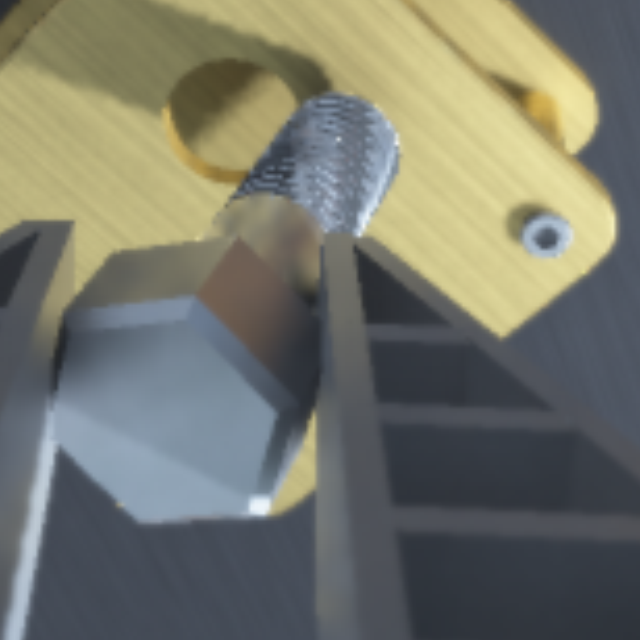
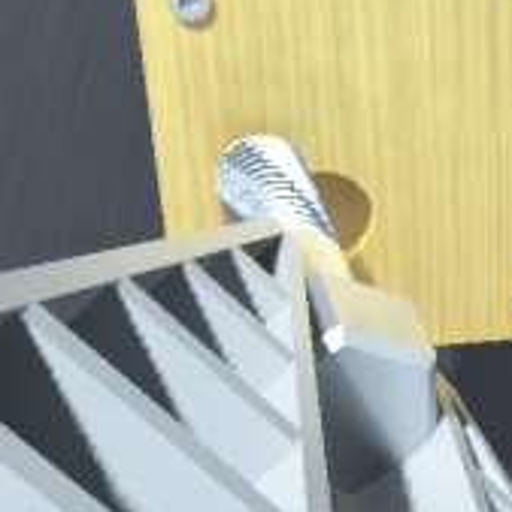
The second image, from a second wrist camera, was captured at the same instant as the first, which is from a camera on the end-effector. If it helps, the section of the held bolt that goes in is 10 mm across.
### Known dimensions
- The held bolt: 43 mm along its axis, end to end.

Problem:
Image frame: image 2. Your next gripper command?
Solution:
Swing the held bolt's back end 7° to the left and 10° nearer to the camera, pivoting on its tip. Shift the held bolt 6.2 mm to the right and 7.1 mm further from the camera. Then push it straight in.
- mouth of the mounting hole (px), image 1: (232, 123)
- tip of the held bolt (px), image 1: (343, 146)
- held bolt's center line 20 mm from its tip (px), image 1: (271, 255)
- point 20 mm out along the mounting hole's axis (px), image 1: (203, 235)
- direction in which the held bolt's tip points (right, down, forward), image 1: [0.29, -0.47, 0.83]
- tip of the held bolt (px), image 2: (259, 174)
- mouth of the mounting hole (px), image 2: (322, 220)
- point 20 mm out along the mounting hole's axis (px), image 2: (333, 294)
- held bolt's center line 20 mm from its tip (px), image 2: (294, 273)
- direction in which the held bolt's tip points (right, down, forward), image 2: [-0.24, -0.57, 0.79]
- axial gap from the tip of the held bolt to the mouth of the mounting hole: 3.3 mm
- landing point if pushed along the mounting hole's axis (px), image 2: (259, 164)
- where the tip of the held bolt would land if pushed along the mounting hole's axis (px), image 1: (345, 129)
